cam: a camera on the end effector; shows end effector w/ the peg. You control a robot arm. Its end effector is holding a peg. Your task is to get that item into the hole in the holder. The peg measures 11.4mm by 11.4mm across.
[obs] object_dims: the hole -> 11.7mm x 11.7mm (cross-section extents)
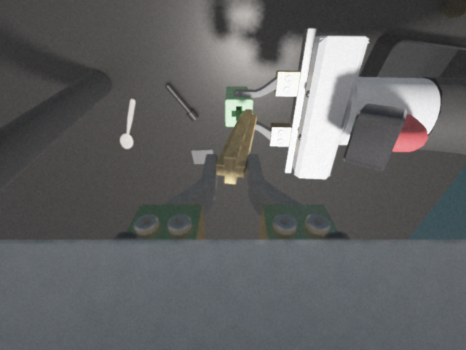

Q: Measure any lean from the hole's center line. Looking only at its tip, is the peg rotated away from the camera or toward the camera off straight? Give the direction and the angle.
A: Away from the camera, 4.5°

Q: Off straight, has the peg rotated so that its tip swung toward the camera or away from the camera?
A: Away from the camera

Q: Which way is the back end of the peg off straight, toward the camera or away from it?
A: Toward the camera, by 4.5°.

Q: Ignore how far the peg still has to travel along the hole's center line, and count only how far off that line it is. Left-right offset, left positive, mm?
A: -6.5 mm

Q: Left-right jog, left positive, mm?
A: 6.5 mm

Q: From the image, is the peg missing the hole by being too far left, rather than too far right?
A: No

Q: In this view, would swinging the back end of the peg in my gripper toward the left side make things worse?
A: Yes

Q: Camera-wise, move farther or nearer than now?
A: Farther

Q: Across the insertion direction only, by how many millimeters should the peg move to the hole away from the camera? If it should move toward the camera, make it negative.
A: +3.1 mm
